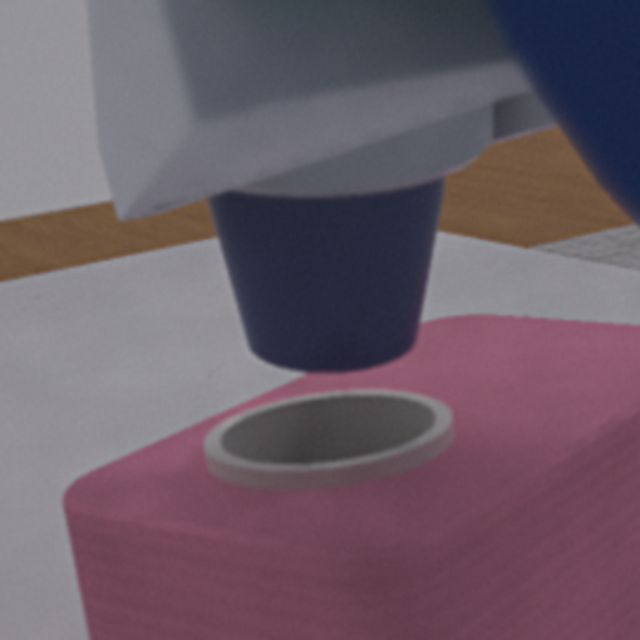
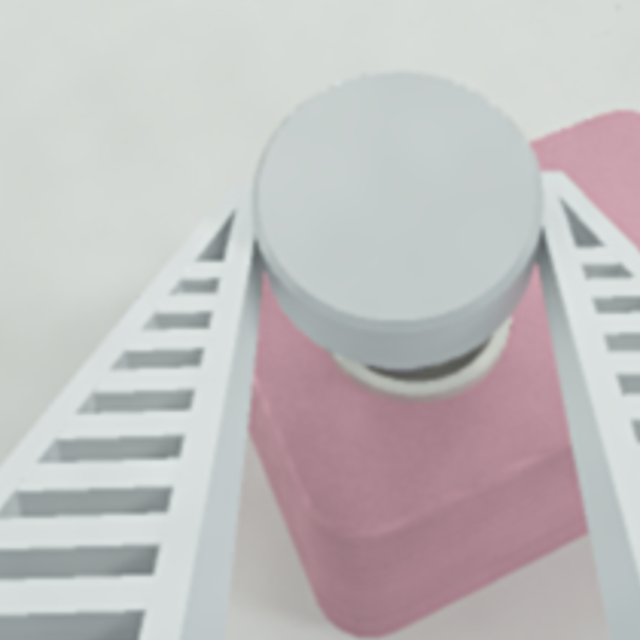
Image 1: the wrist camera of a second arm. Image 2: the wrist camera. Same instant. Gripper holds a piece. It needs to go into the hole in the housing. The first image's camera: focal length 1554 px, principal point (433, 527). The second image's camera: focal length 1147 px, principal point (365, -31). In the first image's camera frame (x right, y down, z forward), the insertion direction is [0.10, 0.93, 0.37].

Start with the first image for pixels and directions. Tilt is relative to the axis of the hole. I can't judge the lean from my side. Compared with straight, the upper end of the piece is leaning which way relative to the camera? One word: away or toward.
toward

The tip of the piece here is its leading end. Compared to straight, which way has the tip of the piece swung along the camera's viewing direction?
Away from the camera

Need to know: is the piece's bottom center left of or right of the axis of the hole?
Right

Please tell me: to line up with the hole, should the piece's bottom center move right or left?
Left

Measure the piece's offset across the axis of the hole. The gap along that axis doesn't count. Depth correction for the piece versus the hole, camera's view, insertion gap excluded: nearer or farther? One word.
farther

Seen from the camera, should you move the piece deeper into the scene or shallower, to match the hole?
Deeper

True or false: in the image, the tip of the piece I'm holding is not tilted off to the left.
False
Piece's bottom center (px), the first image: (332, 337)
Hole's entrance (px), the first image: (328, 427)
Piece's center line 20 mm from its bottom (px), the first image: (324, 165)
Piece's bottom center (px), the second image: (401, 305)
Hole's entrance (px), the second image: (414, 306)
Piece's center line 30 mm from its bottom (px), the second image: (397, 207)
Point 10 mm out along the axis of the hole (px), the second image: (414, 268)
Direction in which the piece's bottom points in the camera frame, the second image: [0.04, 0.63, 0.77]
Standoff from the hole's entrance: 13 mm
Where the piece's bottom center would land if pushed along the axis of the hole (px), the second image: (402, 355)
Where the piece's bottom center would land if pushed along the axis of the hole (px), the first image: (346, 448)
